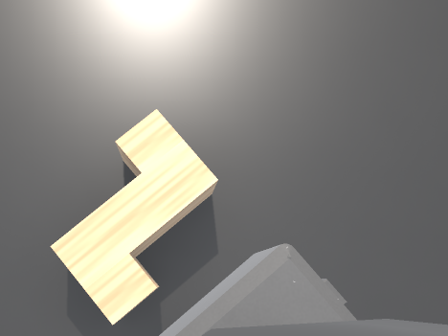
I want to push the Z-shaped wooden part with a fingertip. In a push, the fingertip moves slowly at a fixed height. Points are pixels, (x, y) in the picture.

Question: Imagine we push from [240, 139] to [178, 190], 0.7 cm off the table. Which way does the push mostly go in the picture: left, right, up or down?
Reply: left

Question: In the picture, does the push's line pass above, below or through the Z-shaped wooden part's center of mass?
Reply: Through it

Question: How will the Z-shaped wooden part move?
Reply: It slides along with almost no turn.
